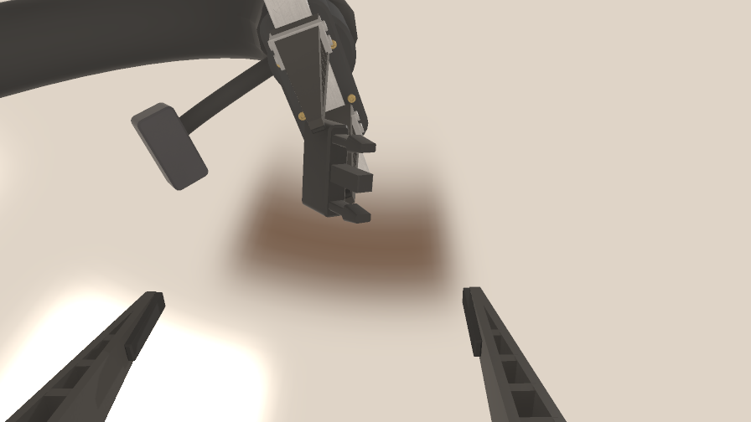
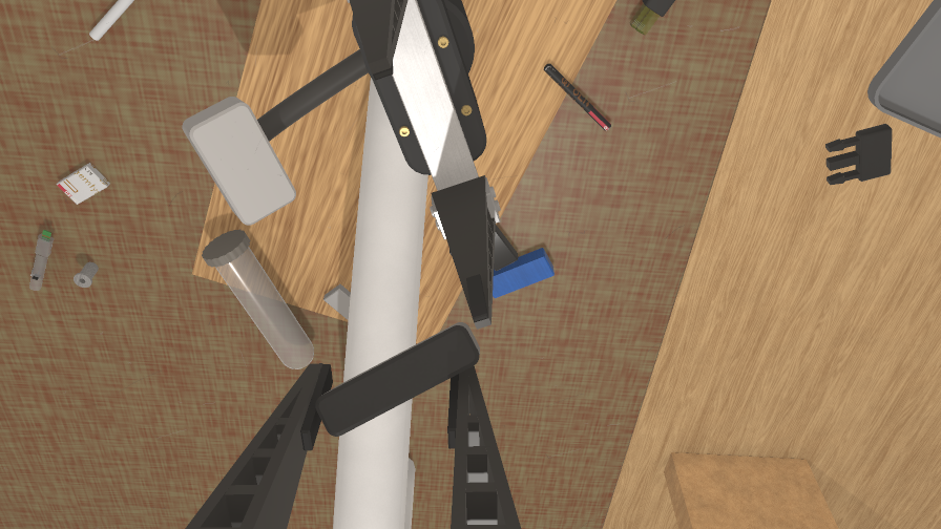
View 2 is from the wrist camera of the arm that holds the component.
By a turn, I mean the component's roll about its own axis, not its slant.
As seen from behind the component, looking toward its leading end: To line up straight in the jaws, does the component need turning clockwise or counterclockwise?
Clockwise

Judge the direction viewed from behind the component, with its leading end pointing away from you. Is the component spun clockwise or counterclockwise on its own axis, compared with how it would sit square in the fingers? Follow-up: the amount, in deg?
Counterclockwise, 27°

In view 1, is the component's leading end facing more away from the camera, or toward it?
Toward

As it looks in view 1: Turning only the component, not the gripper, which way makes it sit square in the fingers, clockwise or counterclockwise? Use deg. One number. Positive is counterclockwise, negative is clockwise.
27
